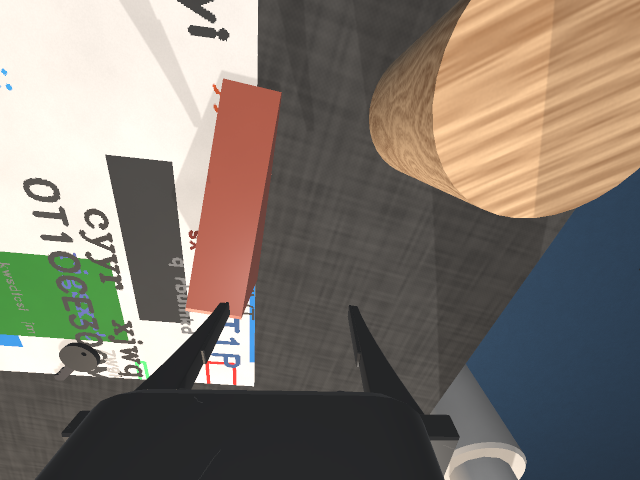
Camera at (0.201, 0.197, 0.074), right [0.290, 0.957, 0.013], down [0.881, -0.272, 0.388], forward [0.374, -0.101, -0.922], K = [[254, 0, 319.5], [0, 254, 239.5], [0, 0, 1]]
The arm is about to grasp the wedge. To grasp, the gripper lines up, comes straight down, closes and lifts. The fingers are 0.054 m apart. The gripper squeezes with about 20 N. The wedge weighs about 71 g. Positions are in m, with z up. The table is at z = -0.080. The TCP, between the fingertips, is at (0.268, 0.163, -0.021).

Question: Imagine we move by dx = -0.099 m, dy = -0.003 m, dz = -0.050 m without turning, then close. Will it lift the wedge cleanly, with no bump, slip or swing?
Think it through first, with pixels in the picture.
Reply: Open fingertips: (169, 87) and (280, 92)
Their height above the table: 0.010 m
Way in: clear.
Between the pads: nothing. They close 0.004 m short of it.
Answer: No.

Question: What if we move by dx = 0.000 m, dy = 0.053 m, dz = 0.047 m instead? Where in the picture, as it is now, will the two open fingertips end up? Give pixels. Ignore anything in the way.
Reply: (357, 373) and (558, 376)

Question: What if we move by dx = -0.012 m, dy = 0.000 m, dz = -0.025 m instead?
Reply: (234, 260) and (337, 263)

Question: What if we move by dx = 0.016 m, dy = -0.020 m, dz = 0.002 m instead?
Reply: (204, 346) and (316, 348)

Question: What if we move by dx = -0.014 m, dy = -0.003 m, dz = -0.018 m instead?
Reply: (223, 264) and (330, 267)

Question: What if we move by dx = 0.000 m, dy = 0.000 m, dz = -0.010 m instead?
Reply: (236, 295) and (345, 297)

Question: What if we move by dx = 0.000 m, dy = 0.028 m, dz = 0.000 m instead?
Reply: (287, 292) and (408, 295)
